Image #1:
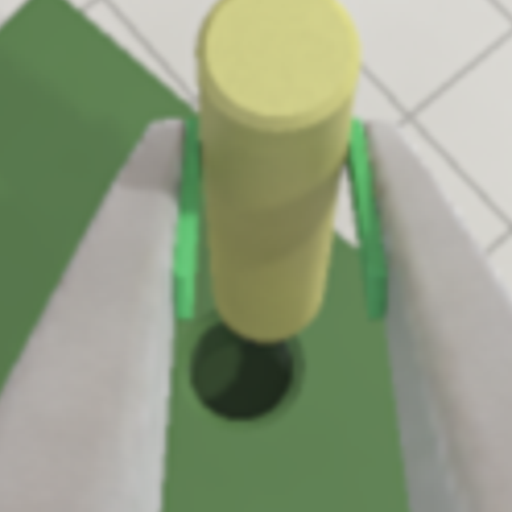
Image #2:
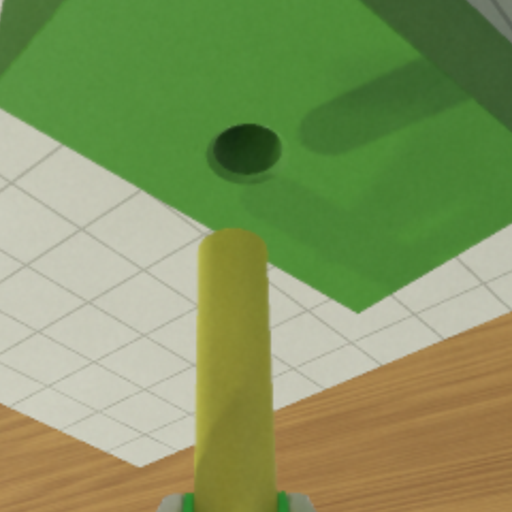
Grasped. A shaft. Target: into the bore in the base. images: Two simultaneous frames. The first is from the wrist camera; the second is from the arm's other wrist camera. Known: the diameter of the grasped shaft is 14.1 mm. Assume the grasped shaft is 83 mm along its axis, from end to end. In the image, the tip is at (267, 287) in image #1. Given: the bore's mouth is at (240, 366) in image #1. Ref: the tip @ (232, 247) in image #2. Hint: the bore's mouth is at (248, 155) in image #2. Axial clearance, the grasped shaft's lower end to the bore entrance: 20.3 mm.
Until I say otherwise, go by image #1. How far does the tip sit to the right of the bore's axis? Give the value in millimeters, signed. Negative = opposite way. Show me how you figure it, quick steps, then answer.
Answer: Tip at (267, 287), bore at (240, 366)
Gap along the axis ≈ 20.3 mm
Pushed straight in, it lands at (266, 323)
Its miss has a component of 25.3 px to the right
Scale that way ≈ 7.21 px/mm
Offset = 25.3 / 7.21 = 3.5 mm
Answer: 3.5
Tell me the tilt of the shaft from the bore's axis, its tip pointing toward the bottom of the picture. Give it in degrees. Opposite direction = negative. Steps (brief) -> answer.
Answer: Tip at (267, 287)
50 mm back along its center line: (273, 168)
If it were straight, that would be at (273, 168)
The difference has a component of 0.0 px toward the bottom of the picture
At about 9.4 px/mm, that's 0.0 / 9.4 = 0.0 mm
Its back end leans asin(0.0 / 50) = 0° that way
Answer: 0
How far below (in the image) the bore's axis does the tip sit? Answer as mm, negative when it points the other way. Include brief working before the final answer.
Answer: Tip at (267, 287), bore at (240, 366)
Gap along the axis ≈ 20.3 mm
Pushed straight in, it lands at (266, 323)
Its miss has a component of 43.2 px toward the top of the picture
Scale that way ≈ 7.18 px/mm
Offset = 43.2 / 7.18 = 6.0 mm
Answer: -6.0
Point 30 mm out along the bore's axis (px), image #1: (240, 317)
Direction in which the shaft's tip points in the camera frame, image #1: [0.00, 0.39, 0.92]
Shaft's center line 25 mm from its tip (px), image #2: (233, 350)
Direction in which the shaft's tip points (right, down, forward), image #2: [-0.01, -0.83, 0.56]
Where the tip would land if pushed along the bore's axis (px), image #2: (231, 175)
